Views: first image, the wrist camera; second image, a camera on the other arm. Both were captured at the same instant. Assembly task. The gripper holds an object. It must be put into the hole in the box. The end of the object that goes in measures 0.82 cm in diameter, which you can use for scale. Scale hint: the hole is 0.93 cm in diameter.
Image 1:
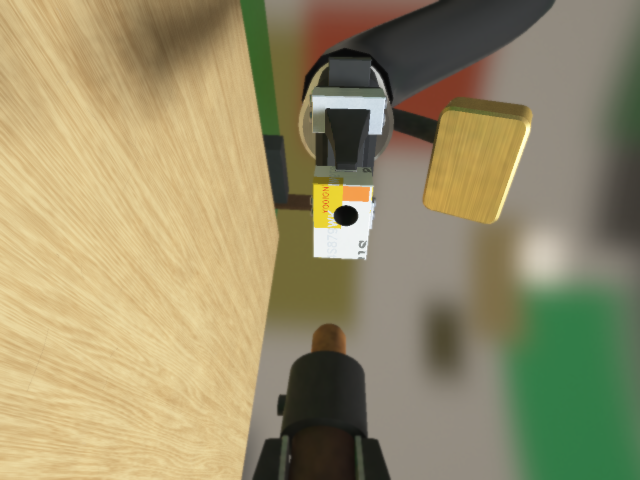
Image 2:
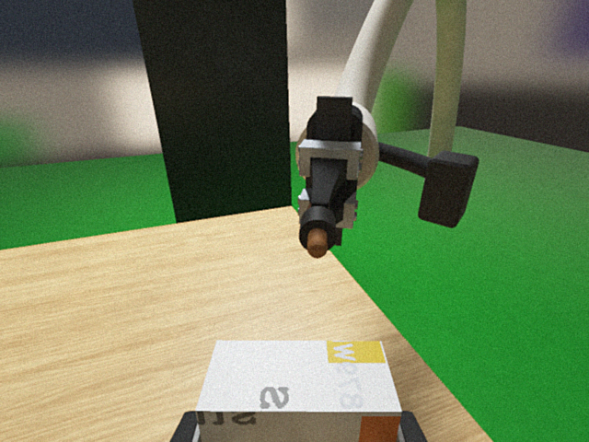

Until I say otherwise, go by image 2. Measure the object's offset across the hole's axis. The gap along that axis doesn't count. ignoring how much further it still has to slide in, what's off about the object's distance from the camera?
it's too far
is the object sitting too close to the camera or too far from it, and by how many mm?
too far from the camera, 4.0 mm
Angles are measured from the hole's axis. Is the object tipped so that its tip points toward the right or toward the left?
Its tip points toward the left.
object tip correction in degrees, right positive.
4
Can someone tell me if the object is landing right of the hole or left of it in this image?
It's landing right of it.
